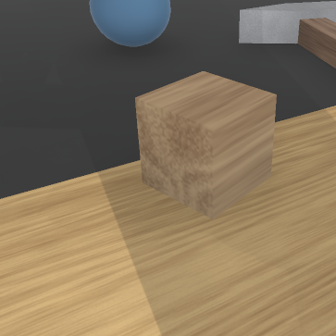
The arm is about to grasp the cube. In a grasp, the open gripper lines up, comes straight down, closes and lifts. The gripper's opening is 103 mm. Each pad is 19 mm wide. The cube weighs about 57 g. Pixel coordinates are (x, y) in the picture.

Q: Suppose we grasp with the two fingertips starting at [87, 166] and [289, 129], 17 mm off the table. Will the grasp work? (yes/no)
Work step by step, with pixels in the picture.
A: Way in: clear.
The fingers overlap it by 29 mm from their tips.
Width at the pads: 57 mm
Once gripped, the pads press on it head-on.
Weight: about 57 g
Center of mass: [207, 139], 6 mm horizontally from the middle of where it's gripped
The pads can hold that.
Answer: yes
